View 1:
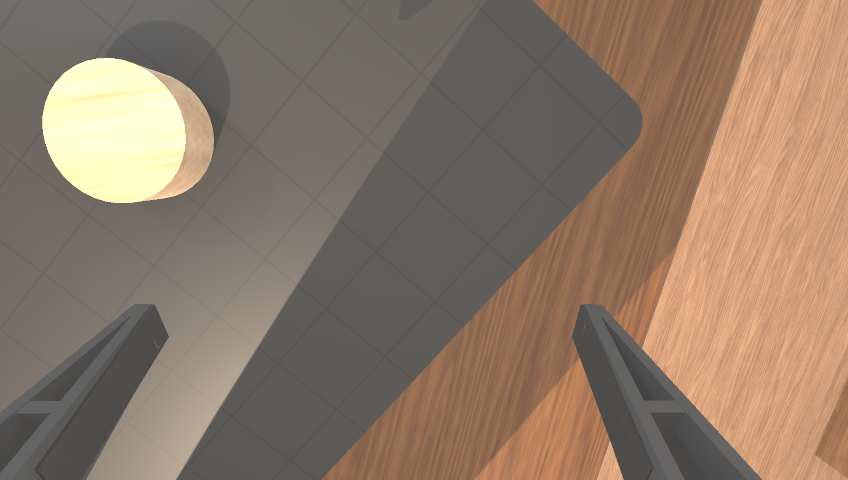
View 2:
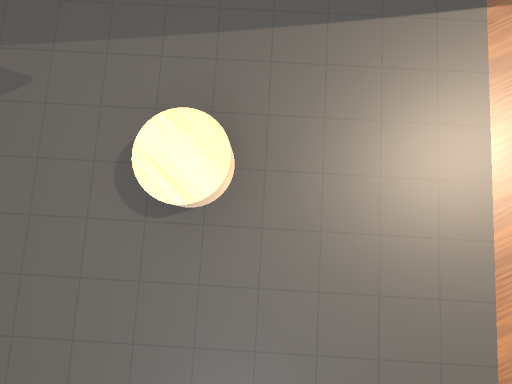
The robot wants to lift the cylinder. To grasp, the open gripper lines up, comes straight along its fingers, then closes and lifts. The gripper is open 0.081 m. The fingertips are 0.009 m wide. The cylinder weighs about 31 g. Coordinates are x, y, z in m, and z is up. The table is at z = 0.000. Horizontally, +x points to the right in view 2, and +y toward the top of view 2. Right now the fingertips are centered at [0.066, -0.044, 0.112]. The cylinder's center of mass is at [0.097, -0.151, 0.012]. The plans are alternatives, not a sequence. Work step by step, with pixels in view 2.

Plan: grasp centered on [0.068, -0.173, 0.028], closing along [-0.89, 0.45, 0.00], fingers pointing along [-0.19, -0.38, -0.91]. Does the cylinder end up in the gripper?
Open fingertips: [51, 160] and [191, 231]
Their height above the table: 0.028 m
Way in: clear.
Between the pads: nothing. They close 0.006 m to the side of it.
Answer: No.

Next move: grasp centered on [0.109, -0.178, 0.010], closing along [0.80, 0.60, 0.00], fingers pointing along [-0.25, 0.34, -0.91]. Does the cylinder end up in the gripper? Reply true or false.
Open fingertips: [147, 252] and [264, 166]
Their height above the table: 0.010 m
Way in: clear.
The fingers overlap it by 0.002 m from their tips.
They only catch its edge, so the first finger pushes it aside.
Answer: false

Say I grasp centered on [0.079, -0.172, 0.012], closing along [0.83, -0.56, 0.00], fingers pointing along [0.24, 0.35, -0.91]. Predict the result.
Open fingertips: [96, 156] and [212, 237]
Their height above the table: 0.012 m
Way in: clear.
The fingers overlap it by 0.006 m from their tips.
They only catch its edge, so the first finger pushes it aside.
Answer: A finger catches its edge, and pushes it aside.

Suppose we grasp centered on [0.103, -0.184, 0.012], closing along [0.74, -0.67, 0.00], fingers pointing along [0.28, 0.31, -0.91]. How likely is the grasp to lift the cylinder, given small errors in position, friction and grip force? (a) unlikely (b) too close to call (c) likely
Open fingertips: [144, 170] and [250, 268]
Their height above the table: 0.012 m
Way in: a finger hits the cylinder at [133, 168].
Answer: a

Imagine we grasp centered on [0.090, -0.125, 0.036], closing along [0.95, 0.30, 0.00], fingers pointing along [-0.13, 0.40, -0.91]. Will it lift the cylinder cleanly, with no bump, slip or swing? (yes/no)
Open fingertips: [82, 122] and [240, 74]
Their height above the table: 0.036 m
Way in: clear.
Between the pads: nothing. They close 0.025 m to the side of it.
Answer: no
